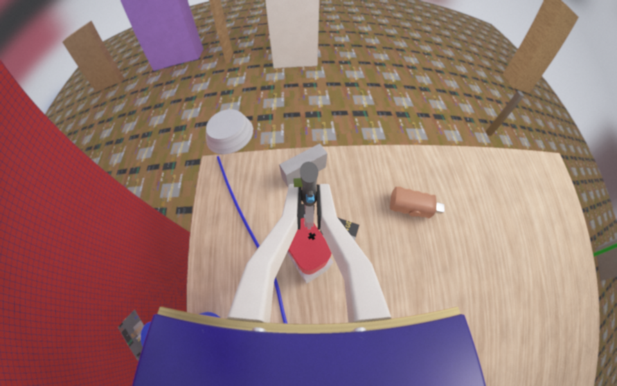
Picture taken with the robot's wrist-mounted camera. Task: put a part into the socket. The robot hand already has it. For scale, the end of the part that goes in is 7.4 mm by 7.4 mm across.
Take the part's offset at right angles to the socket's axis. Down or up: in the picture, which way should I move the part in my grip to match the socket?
down
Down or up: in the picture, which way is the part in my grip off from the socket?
up
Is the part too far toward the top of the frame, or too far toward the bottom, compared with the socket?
Too far toward the top
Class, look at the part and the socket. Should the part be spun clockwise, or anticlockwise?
anticlockwise
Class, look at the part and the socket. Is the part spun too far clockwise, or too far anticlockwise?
clockwise
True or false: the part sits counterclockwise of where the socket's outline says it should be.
False.
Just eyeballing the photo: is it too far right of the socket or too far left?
It's too far left.
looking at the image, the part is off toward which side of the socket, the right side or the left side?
the left side
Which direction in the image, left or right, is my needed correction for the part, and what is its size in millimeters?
Right, 2.7 mm
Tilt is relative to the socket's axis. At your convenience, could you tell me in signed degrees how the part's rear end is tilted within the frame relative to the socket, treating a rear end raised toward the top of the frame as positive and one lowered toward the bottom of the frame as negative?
+6°
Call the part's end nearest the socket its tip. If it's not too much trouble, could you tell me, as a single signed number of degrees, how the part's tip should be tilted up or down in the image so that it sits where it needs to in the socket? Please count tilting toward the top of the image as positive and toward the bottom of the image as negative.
+6°
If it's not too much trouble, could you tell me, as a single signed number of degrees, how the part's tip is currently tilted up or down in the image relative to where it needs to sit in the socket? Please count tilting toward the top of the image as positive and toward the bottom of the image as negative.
-6°
